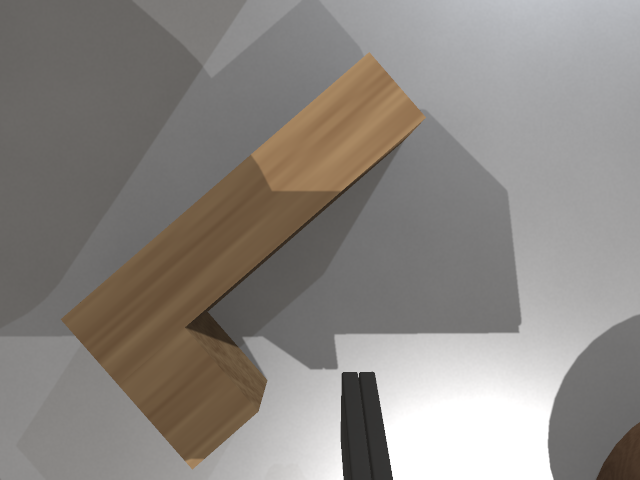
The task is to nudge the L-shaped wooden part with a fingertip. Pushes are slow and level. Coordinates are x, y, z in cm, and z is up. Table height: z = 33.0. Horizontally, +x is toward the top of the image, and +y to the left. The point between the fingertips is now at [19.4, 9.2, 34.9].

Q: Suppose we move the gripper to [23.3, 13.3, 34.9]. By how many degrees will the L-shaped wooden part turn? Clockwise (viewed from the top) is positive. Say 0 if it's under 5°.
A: 30
